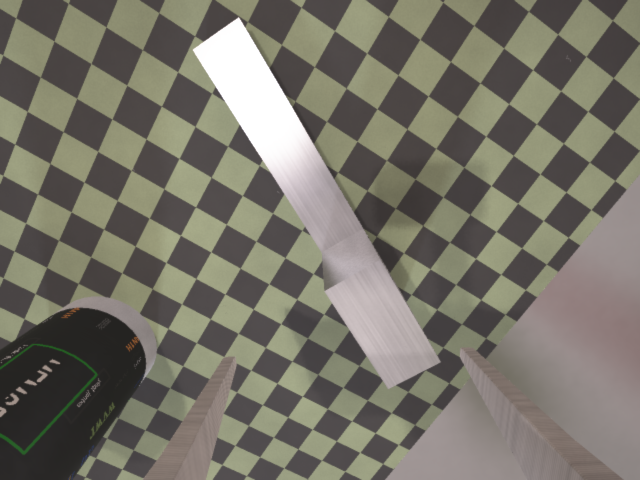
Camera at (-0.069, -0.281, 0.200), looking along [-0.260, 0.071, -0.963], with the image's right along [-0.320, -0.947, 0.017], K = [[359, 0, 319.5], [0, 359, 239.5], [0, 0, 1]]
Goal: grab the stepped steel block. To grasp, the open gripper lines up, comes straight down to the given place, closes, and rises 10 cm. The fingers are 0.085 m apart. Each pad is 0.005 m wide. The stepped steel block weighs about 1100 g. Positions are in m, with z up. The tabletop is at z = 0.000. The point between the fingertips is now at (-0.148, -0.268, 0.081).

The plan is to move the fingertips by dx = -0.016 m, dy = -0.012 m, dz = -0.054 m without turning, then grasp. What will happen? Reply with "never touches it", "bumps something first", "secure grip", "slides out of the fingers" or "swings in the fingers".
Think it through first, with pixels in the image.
Open fingertips: (290, 318) and (449, 312)
Their height above the table: 0.027 m
Way in: clear.
The fingers overlap it by 0.042 m from their tips.
Width at the pads: 0.033 m
Once gripped, the pads press on it about 15° from head-on.
Weight: about 1100 g
Center of mass: (340, 240), 0.049 m horizontally from the middle of where it's gripped
That's more twist than the pads can resist.
Answer: swings in the fingers

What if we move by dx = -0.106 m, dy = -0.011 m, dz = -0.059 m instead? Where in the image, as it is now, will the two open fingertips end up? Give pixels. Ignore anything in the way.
(338, 440) and (477, 434)

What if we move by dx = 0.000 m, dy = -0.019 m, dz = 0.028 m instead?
(274, 398) and (557, 387)
